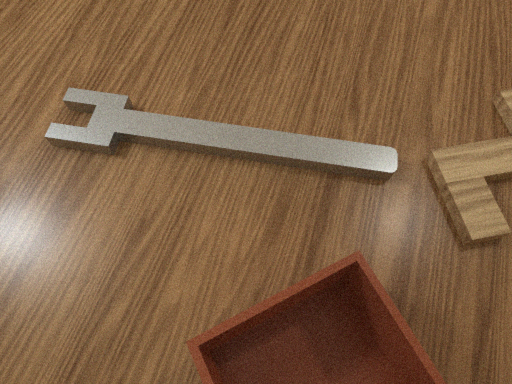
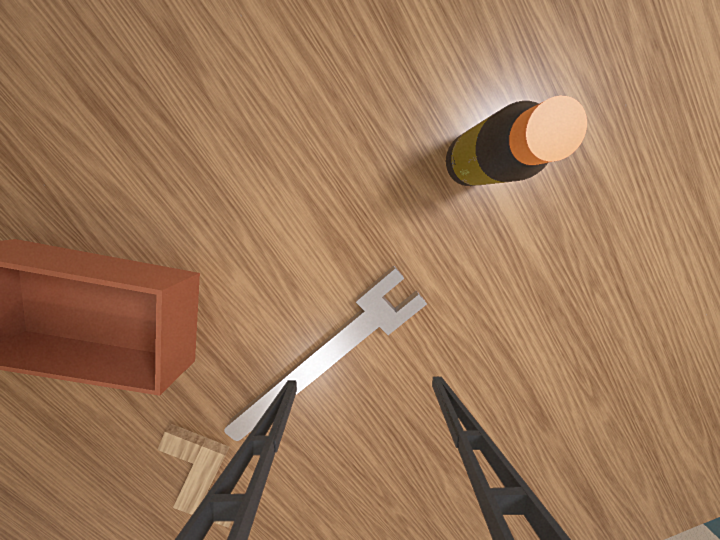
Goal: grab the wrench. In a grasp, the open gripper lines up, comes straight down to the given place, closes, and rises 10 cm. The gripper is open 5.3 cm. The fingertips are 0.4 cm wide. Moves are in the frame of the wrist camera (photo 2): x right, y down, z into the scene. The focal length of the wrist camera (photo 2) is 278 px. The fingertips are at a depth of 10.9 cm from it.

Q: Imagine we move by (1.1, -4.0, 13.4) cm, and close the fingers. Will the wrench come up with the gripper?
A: No.
